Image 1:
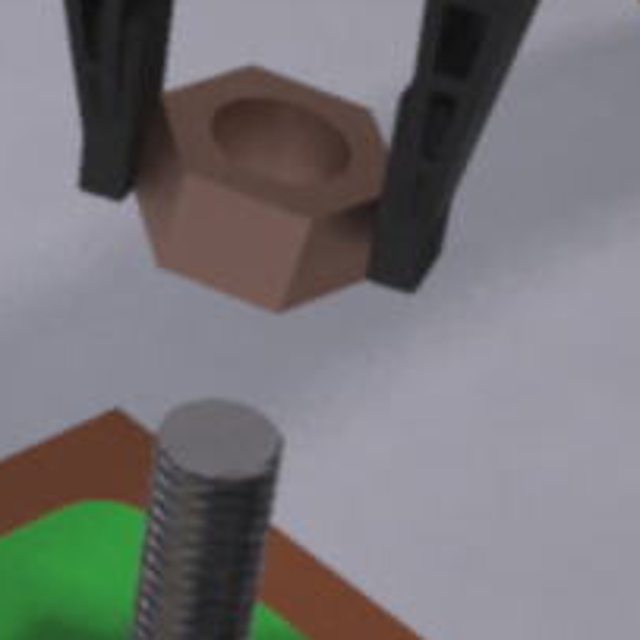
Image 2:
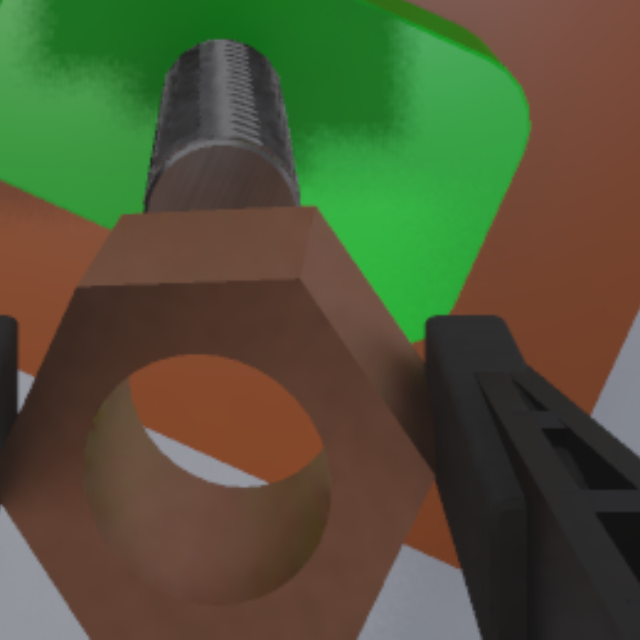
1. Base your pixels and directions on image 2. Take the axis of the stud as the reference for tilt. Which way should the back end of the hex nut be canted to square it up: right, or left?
It should be canted right.
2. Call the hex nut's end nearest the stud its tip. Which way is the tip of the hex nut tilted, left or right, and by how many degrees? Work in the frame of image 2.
Right, 9 degrees
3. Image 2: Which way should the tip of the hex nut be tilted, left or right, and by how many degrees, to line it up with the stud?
Left, 9 degrees
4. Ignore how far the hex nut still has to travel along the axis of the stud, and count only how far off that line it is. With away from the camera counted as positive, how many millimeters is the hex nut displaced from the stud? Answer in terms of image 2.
2 mm
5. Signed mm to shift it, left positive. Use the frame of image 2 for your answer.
1 mm
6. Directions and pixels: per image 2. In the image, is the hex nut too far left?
No
